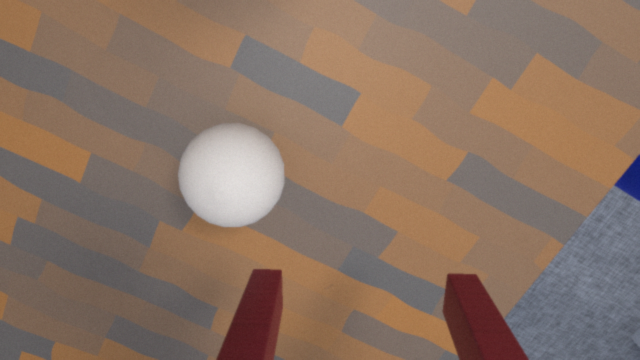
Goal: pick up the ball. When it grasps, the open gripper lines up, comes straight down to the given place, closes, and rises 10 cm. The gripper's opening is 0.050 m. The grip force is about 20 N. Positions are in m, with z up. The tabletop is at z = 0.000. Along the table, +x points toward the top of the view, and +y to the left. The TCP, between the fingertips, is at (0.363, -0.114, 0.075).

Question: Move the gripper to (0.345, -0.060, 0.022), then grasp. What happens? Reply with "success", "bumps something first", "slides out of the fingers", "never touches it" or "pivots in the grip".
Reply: never touches it
